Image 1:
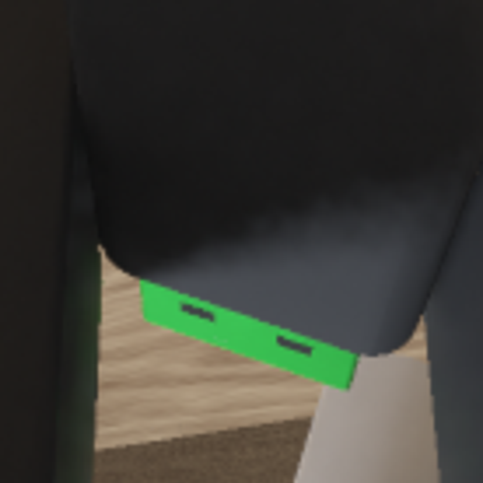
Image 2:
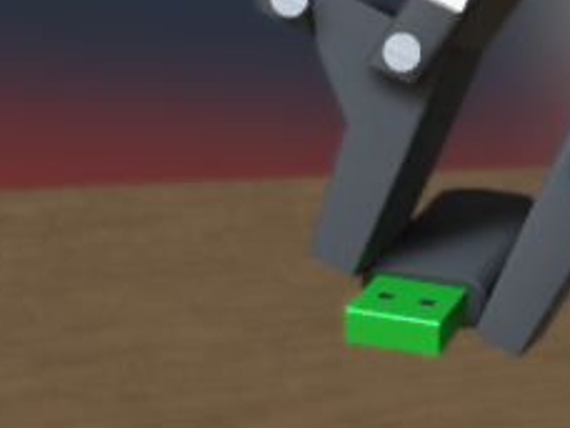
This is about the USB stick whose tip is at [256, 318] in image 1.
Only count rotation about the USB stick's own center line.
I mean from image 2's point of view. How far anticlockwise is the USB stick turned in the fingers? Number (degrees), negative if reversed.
19
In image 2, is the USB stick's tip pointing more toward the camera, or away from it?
Toward
